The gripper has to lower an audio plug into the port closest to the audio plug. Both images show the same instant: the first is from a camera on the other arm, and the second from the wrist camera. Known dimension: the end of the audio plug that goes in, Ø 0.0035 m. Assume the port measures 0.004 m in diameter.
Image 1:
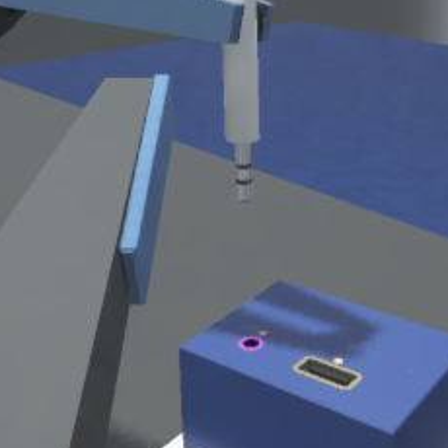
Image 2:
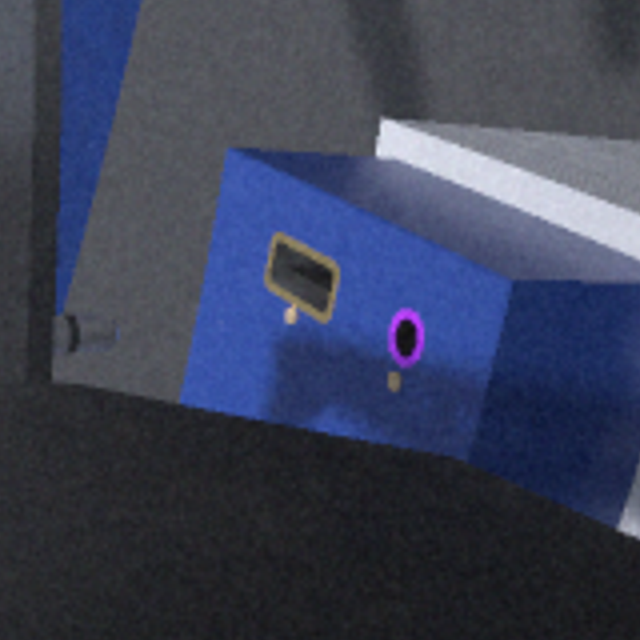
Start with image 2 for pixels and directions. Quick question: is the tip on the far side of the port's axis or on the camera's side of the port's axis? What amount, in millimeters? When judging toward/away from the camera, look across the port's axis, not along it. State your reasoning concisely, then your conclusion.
Image 2: tip at (111, 331), port at (406, 337)
Image 1: tip at (244, 200), port at (251, 343)
Let g be the gap along the axis, d the offset away from image 2's camera, and s the offset downward in image 2
s ≈ -0.7 mm
In image 2 it looks 26.9 mm out along the axis: 0.77 g + 0.64 d = 26.9
In image 1 it looks -1.0 mm across the axis (right is positive): 0.96 d + 0.29 s = -1.0
Solving: g = 35.6 mm, d = -0.8 mm
Answer: Camera's side, 0.8 mm

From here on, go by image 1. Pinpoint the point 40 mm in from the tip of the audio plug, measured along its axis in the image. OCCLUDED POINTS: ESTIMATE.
(239, 19)

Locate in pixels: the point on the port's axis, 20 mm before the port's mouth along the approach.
(249, 265)

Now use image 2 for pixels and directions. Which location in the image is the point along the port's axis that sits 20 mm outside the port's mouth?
(250, 339)

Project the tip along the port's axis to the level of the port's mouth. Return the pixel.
(411, 330)

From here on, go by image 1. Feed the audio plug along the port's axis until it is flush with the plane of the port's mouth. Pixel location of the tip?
(246, 344)

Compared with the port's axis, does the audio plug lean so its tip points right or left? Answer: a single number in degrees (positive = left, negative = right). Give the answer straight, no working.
-1

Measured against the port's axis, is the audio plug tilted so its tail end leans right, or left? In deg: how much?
Left, 1°
